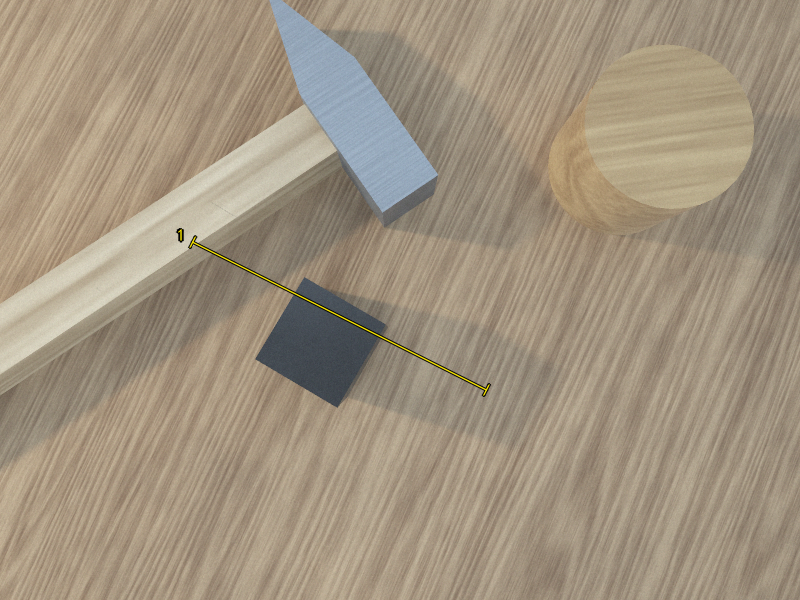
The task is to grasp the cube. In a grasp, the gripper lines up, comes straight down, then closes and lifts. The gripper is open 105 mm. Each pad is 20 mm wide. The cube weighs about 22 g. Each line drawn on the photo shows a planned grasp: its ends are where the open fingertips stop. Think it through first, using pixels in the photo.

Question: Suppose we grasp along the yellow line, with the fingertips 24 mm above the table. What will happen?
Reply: Open fingertips: (192, 242) and (486, 389)
Way in: clear.
The fingers overlap it by 5 mm from their tips.
Width at the pads: 29 mm
Once gripped, the pads press on it head-on.
Weight: about 22 g
Center of mass: (327, 341), 9 mm horizontally from the middle of where it's gripped
The pads can hold that.
Answer: It's held firmly, and lifts cleanly.
